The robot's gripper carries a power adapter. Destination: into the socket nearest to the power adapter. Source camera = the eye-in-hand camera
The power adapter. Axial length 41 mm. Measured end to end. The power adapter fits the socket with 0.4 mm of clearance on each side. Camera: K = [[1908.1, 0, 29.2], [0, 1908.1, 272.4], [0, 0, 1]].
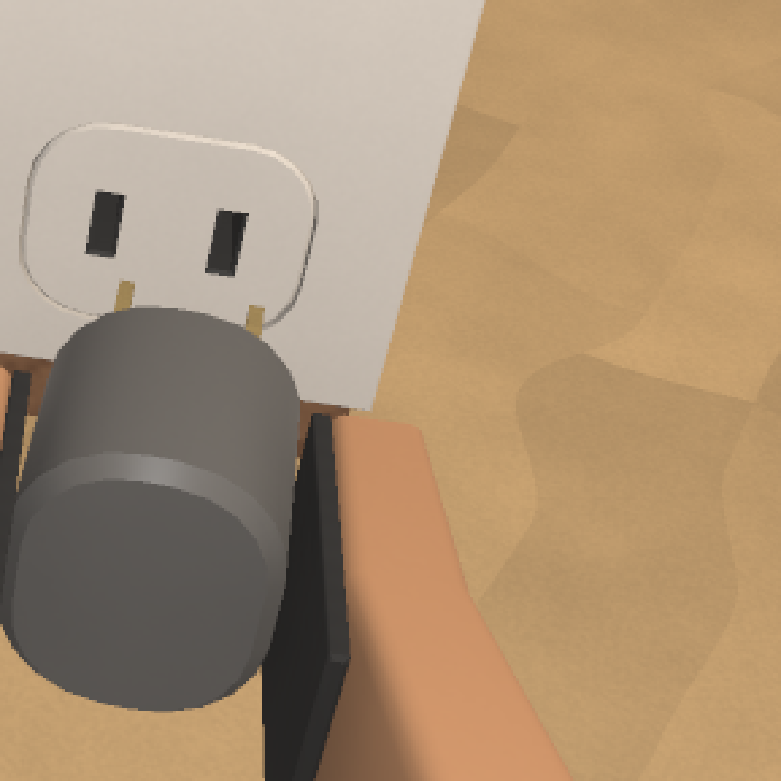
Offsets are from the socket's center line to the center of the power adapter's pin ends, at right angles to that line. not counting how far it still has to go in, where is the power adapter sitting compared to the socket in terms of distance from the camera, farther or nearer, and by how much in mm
farther, 1.1 mm
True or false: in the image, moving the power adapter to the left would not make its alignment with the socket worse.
True
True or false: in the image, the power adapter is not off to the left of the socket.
True
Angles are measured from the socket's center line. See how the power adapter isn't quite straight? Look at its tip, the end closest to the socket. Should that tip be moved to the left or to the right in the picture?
Left
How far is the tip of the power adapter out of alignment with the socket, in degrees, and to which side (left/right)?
4 degrees, right
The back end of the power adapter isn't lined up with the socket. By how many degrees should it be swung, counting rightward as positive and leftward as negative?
+4°
